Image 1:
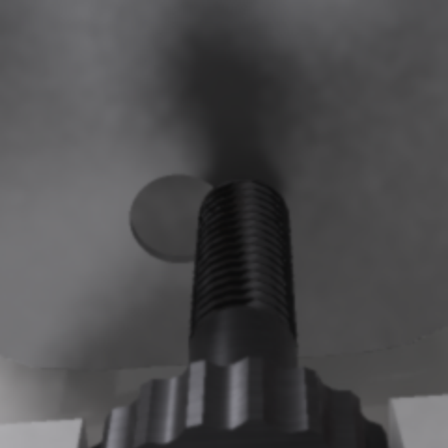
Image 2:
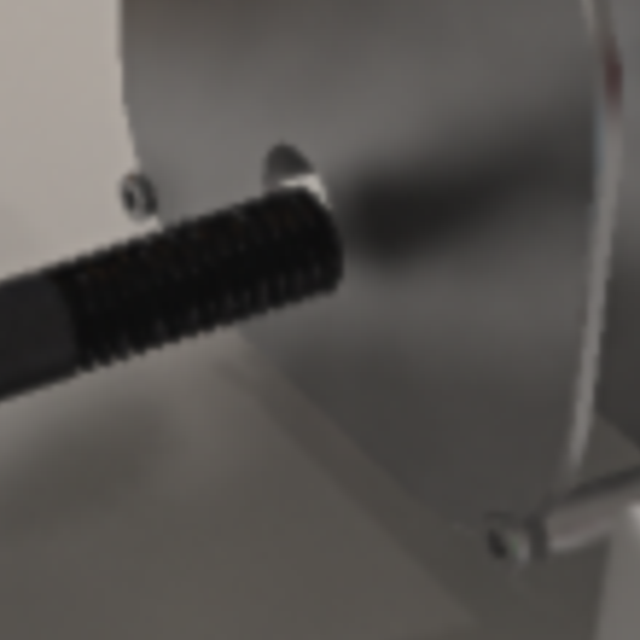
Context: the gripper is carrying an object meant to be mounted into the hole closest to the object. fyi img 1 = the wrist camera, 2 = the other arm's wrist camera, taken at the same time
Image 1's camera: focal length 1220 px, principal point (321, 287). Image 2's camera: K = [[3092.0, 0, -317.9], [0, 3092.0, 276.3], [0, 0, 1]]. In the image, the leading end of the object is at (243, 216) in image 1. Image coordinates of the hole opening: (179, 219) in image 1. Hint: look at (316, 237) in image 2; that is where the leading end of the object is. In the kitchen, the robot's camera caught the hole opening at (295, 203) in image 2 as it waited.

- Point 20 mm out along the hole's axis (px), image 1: (175, 311)
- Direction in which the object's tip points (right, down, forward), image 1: [-0.05, -0.54, 0.84]
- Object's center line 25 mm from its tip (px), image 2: (49, 324)
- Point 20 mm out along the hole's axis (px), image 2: (92, 262)
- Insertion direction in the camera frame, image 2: [0.92, -0.26, 0.29]
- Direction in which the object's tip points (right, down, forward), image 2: [0.93, -0.29, 0.22]
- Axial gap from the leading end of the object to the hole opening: 2 mm
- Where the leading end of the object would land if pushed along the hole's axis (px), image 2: (340, 230)
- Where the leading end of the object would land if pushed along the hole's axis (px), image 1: (243, 206)
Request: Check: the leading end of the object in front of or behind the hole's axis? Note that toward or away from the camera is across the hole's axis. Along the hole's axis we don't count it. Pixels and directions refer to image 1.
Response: In front
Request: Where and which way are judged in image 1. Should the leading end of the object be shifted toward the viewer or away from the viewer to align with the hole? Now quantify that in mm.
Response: Away, 2 mm
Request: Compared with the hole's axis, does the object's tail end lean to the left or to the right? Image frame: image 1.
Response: Left
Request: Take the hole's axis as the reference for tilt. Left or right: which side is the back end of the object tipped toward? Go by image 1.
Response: Left
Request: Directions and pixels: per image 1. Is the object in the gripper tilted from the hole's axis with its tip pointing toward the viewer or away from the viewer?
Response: Toward
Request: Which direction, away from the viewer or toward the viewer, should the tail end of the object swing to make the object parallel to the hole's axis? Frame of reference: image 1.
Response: Toward
